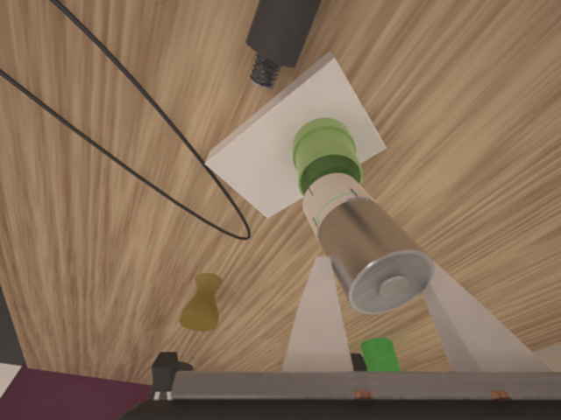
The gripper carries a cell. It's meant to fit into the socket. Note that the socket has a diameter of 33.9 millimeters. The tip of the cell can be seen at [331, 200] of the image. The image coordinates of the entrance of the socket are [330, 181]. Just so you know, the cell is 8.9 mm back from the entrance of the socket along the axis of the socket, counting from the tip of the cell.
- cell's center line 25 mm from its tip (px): [350, 226]
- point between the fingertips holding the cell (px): [370, 260]
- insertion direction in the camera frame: [0.00, -0.66, 0.75]
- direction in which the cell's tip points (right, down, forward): [-0.19, -0.54, 0.82]
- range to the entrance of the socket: 14.8 cm
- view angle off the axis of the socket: 37 degrees
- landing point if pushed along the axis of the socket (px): [329, 190]
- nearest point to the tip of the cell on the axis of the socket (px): [332, 190]

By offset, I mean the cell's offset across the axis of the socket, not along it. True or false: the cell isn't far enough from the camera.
False

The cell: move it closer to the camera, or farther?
Closer

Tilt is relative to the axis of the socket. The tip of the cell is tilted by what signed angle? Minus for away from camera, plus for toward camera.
-5°

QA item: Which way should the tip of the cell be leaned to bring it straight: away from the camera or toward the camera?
The tip should be leaned 5° toward the camera.

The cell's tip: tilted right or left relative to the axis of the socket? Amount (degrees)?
13 degrees left

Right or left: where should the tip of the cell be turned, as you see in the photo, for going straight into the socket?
right
